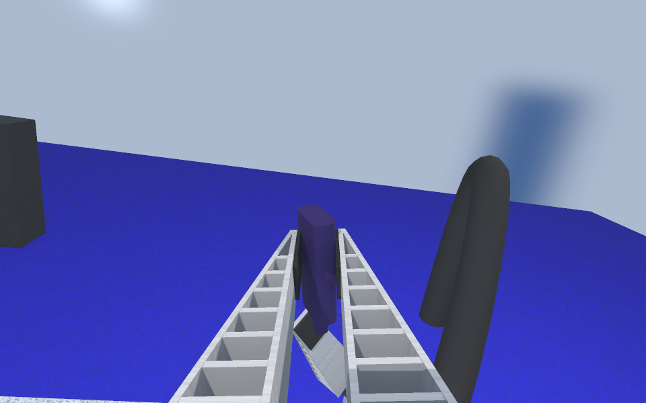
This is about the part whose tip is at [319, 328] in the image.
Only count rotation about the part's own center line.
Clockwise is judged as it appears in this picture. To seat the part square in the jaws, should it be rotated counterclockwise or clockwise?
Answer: clockwise

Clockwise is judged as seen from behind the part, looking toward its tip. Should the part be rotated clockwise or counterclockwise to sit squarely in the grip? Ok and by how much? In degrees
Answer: 24° clockwise

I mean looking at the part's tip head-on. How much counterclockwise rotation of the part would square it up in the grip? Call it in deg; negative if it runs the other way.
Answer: 24
